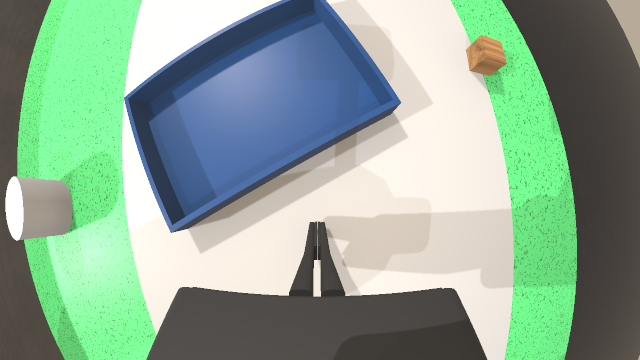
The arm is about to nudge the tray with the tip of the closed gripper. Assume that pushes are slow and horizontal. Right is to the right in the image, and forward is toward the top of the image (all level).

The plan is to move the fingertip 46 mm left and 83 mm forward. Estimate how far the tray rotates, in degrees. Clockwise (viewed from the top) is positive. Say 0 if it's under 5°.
0

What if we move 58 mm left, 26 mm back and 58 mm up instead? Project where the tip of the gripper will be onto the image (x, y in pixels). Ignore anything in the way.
[201, 291]

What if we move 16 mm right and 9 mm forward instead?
[341, 215]

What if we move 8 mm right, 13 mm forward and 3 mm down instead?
[328, 209]

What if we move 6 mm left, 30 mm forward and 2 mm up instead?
[307, 183]
